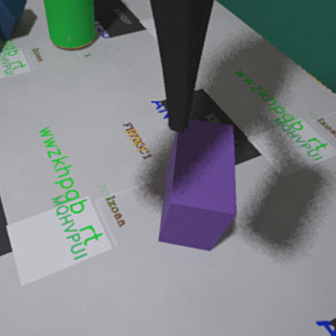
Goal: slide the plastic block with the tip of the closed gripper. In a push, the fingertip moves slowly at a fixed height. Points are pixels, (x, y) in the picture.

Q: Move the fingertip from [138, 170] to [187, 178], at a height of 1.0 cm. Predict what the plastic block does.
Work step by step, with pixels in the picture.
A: In the picture, it goes mostly right.
The center of mass is at [194, 184]. Projected to the push's height, it's at [189, 197].
The push's line passes above the center of mass.
Pushing right, above the center of mass, turns it clockwise.
Answer: It slides, and turns clockwise by about 25° (seen from above).
